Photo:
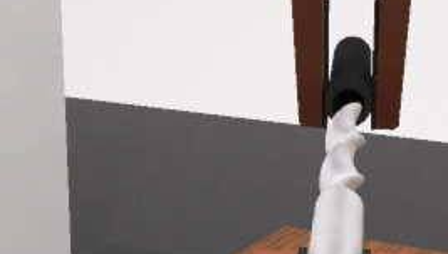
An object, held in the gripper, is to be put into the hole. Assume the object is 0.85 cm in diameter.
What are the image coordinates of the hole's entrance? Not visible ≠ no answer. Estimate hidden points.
[348, 105]
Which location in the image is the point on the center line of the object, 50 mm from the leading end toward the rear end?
[339, 208]
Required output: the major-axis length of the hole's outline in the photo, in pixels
34 px
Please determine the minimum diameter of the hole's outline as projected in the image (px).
32 px
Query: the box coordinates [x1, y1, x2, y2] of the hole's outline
[331, 89, 365, 121]
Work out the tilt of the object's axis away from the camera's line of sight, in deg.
19 deg
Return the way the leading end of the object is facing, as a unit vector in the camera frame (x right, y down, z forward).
[-0.01, -0.44, 0.90]
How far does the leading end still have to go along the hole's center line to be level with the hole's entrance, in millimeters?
29.5 mm
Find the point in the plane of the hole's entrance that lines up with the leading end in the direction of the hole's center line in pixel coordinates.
[350, 79]
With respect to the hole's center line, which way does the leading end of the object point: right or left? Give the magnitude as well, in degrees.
0 deg
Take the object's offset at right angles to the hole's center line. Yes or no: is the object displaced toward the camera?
Yes
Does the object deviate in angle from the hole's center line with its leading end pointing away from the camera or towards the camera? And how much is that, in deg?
0 deg
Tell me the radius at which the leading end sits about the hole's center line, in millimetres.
6.9 mm
